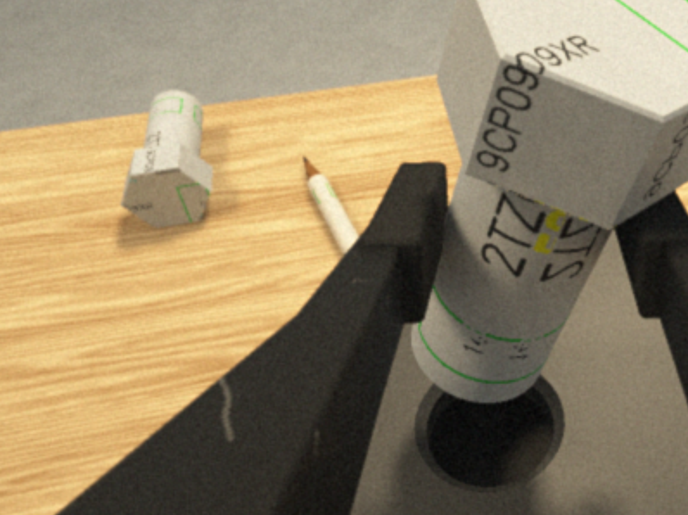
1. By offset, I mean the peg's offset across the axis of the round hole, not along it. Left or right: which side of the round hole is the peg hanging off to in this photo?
left

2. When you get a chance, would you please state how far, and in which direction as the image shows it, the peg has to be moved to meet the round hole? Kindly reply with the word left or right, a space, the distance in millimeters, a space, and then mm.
right 1.0 mm

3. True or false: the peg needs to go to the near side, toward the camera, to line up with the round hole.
True

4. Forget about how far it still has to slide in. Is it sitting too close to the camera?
No

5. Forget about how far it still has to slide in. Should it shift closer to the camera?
Yes

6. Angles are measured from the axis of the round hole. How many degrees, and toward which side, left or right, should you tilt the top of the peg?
16 degrees, left

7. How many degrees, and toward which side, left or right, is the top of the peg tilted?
16 degrees, right

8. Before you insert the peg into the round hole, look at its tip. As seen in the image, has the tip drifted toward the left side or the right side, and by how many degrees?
The left side, 16 degrees
